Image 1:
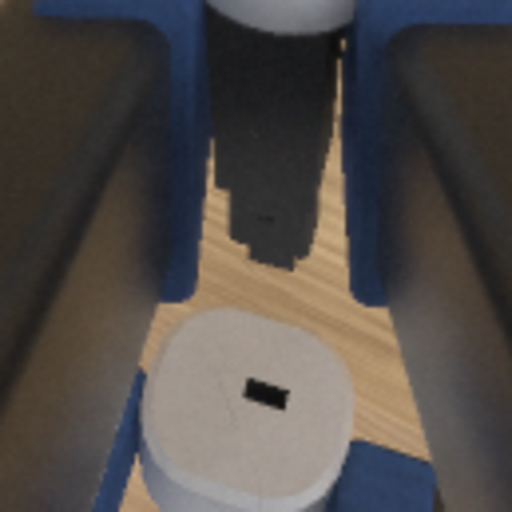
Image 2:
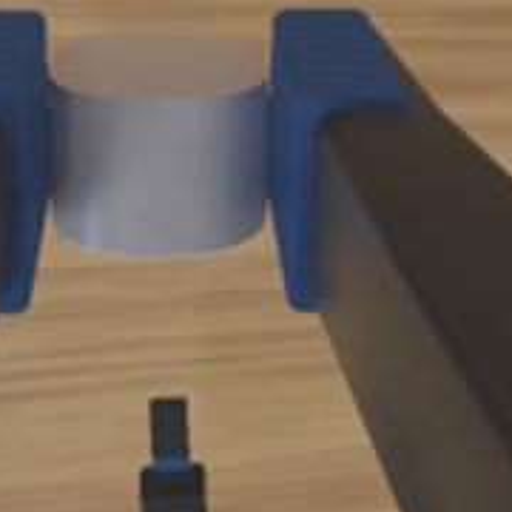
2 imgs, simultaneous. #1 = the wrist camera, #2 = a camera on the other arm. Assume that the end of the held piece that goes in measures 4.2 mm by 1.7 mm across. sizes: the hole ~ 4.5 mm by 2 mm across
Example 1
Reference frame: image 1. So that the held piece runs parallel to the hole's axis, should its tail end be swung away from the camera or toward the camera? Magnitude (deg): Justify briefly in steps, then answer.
If it were straight, the held piece would be seen about 21° from end-on
It's seen about 18° from end-on
Its tail end leans 21 - 18 = 3° toward the camera, so its tip points away from the camera
Answer: away, 3°
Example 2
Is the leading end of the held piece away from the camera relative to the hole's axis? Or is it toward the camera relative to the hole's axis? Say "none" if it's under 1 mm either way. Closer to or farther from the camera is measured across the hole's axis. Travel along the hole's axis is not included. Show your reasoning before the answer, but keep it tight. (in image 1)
Image 1: tip at (273, 257), hole at (266, 394)
Image 2: tip at (167, 401), hole at (144, 209)
Let g be the gap along the axis, d the offset away from image 1's camera, and s the offset to the right in image 1
s ≈ -2.3 mm
In image 1 it looks 10.8 mm out along the axis: 0.29 g + 0.96 d + 0.03 s = 10.8
In image 2 it looks 19.9 mm out along the axis: 0.88 g - 0.47 d - 0.02 s = 19.9
Solving: g = 24.6 mm, d = 3.9 mm
Answer: away
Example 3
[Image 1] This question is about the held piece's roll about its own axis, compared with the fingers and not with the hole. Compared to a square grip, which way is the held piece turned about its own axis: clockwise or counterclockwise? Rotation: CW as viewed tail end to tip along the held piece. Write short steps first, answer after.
Across its tip, its midline runs from (251, 251) to (295, 263)
Square in the fingers, that would run from (250, 256) to (296, 257)
So it's rolled about 14° clockwise
Answer: clockwise
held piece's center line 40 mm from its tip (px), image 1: (276, 64)
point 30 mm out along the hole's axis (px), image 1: (293, 285)
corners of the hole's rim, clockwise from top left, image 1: (247, 377), (289, 390), (284, 411), (242, 397)
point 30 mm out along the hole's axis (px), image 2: (145, 472)
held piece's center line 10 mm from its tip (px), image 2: (173, 488)
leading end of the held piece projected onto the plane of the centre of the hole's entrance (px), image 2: (168, 190)
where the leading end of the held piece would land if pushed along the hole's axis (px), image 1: (253, 348)
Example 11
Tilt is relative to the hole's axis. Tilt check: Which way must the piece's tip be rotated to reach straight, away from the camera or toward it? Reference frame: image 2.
The tip must be rotated 4° toward the camera.
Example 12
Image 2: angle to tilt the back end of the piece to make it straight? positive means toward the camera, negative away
-4°
